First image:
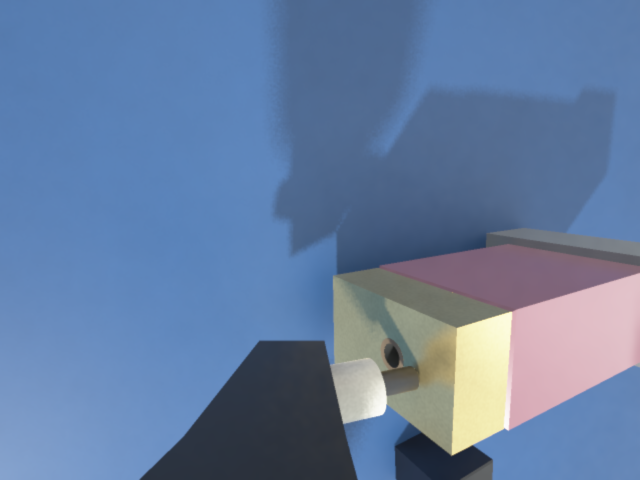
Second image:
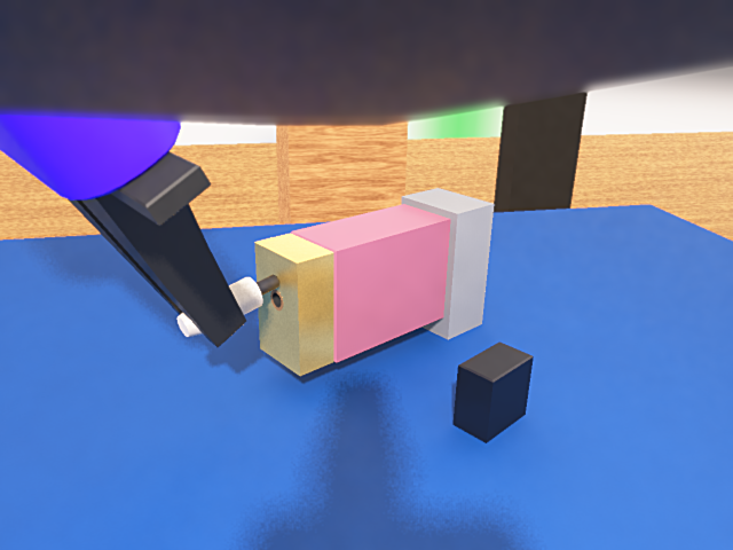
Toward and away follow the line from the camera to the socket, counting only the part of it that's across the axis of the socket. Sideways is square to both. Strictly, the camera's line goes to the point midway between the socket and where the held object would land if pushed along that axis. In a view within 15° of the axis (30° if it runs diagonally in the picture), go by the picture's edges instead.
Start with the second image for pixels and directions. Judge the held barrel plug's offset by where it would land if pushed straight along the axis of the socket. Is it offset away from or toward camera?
Toward
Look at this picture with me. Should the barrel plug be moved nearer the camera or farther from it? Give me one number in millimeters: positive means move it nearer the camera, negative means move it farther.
-5.6 mm
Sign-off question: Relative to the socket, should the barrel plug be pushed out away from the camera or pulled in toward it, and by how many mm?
Out away from the camera, 5.6 mm
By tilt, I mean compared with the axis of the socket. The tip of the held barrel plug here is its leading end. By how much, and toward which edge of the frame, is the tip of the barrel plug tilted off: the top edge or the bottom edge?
9° toward the top edge
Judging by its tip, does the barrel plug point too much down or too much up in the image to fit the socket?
up
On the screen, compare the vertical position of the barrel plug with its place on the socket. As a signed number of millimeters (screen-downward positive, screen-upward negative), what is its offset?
-7.6 mm
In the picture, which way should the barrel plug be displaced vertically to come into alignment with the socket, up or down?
Down
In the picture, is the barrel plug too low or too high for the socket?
It's too high in the picture.
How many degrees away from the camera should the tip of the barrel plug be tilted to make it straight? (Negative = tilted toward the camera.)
5°
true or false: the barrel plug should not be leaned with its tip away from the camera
false
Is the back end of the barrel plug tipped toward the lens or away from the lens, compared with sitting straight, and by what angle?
Away from the lens, 5°
